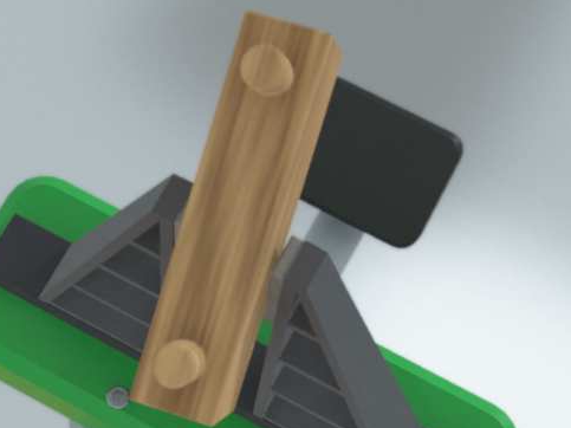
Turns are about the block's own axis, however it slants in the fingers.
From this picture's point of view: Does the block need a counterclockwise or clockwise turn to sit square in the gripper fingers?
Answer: Clockwise
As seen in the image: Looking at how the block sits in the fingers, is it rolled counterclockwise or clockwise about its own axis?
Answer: Counterclockwise
